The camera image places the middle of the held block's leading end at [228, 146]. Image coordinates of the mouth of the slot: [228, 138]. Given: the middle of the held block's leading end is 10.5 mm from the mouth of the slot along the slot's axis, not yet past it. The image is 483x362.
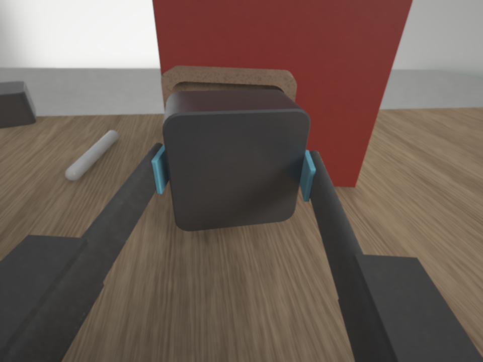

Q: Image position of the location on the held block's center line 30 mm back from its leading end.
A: [238, 176]

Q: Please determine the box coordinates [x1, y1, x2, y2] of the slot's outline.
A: [169, 80, 287, 185]

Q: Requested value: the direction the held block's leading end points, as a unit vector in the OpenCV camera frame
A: [-0.19, -0.54, 0.82]

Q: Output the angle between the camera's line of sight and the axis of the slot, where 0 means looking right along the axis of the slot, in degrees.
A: 24°

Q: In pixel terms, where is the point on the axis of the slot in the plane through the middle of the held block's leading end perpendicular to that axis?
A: [226, 146]

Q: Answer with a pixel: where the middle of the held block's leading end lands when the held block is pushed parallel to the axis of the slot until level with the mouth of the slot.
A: [230, 138]

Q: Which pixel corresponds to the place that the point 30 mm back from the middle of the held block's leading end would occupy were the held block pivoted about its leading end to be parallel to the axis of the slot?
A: [222, 175]

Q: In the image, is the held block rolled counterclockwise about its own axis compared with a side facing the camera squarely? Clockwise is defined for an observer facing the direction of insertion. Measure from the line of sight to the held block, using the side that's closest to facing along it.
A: no

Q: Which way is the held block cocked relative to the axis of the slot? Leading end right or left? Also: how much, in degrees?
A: left, 14°
